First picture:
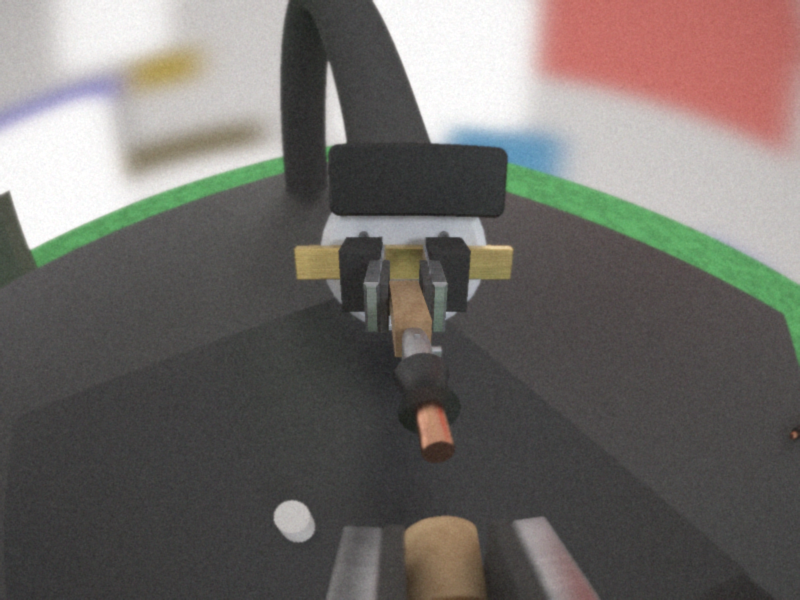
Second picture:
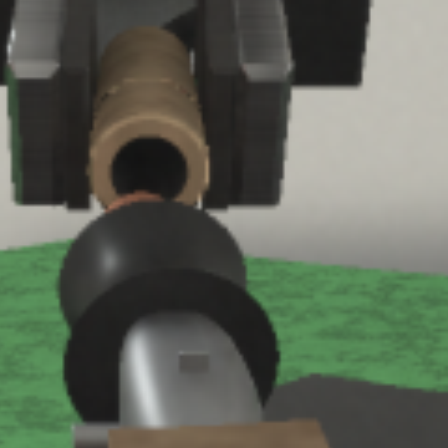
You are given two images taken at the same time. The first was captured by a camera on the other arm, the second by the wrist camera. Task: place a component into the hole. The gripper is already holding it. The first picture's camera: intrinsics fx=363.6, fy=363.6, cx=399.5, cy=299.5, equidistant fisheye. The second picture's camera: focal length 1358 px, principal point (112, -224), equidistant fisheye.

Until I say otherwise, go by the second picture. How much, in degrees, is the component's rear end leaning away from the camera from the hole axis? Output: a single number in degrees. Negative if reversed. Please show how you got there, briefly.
If it were straight, the component would be seen about 21° from end-on
It's seen about 21° from end-on
Its rear end leans 21 - 21 = 0°
Answer: 0
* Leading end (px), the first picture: (438, 452)
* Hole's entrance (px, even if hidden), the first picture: (440, 533)
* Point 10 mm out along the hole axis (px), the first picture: (435, 481)
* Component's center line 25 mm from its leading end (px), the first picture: (420, 371)
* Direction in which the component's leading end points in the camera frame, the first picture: [0.08, 0.40, -0.91]
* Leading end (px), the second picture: (139, 229)
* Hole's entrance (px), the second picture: (149, 172)
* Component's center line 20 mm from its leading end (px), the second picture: (167, 345)
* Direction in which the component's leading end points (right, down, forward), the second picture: [-0.06, -0.03, 1.00]
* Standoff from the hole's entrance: 15.7 mm
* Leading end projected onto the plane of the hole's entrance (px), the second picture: (138, 163)
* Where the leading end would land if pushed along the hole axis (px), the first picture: (446, 530)
